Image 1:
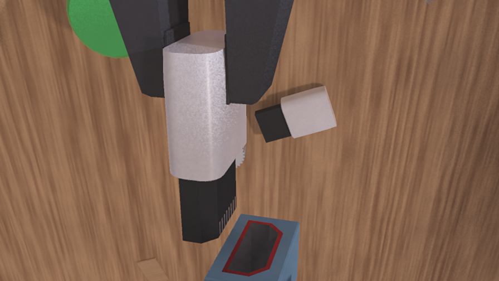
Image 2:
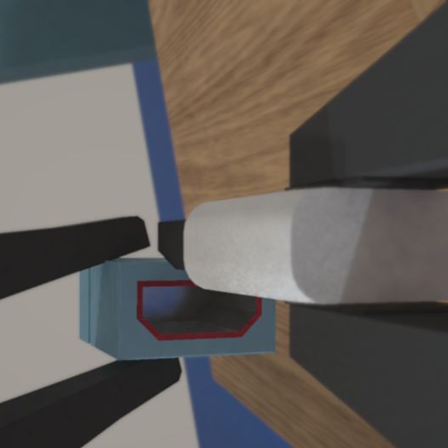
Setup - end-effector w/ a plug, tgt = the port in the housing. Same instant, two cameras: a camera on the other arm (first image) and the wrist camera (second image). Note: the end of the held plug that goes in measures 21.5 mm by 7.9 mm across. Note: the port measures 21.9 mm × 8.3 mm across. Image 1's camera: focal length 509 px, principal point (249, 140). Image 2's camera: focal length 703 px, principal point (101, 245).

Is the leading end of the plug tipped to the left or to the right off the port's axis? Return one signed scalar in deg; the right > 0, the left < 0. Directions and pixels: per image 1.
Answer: 1

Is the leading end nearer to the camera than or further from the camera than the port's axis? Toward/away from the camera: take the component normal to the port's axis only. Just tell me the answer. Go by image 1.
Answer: Further

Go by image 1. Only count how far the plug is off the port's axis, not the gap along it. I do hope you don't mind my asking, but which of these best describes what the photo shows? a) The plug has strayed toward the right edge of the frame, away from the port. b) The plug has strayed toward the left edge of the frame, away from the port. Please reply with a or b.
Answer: b

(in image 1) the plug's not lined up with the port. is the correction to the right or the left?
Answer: to the right
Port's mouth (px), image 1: (256, 246)
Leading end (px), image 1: (213, 220)
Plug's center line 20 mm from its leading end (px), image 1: (210, 147)
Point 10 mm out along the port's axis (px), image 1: (256, 212)
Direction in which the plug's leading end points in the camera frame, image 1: [0.01, 0.93, 0.38]
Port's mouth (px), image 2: (200, 309)
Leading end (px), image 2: (216, 245)
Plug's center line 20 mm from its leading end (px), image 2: (276, 245)
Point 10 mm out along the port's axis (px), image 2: (226, 315)
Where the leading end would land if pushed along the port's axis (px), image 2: (202, 245)
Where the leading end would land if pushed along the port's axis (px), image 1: (213, 239)

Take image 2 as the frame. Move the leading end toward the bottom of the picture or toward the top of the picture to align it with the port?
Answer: Down

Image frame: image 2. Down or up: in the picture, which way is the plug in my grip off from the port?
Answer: up

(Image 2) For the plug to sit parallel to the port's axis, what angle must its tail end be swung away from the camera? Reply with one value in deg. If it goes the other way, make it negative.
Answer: 1
